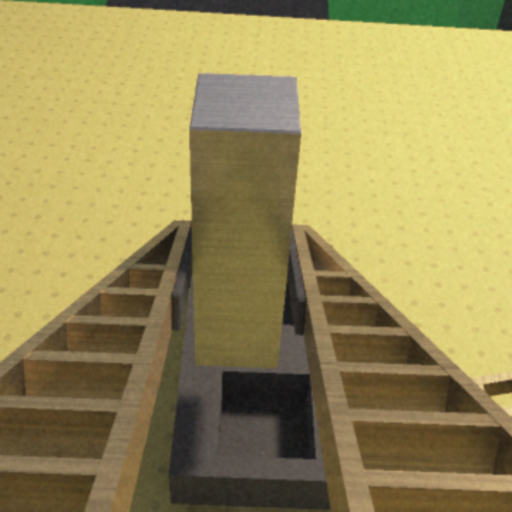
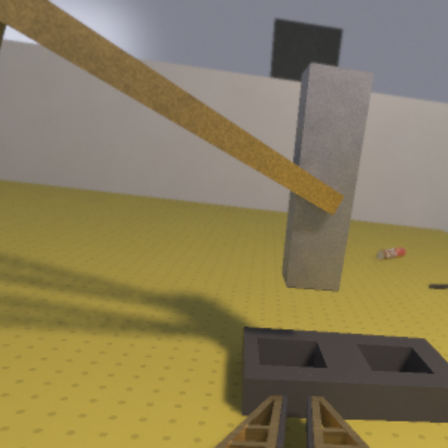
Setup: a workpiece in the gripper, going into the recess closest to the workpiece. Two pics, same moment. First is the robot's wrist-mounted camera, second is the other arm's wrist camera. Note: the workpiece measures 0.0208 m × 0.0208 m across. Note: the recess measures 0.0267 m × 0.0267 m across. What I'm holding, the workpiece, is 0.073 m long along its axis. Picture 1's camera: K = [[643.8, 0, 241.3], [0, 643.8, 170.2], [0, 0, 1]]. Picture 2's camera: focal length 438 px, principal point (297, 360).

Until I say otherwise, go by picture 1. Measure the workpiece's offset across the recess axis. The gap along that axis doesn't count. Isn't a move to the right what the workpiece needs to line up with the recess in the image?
Yes

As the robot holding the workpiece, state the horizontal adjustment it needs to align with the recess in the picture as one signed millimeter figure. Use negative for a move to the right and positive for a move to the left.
-9 mm

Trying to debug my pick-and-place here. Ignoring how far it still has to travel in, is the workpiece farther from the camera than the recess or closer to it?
Farther

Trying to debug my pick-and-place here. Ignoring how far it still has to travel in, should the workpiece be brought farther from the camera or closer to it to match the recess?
Closer
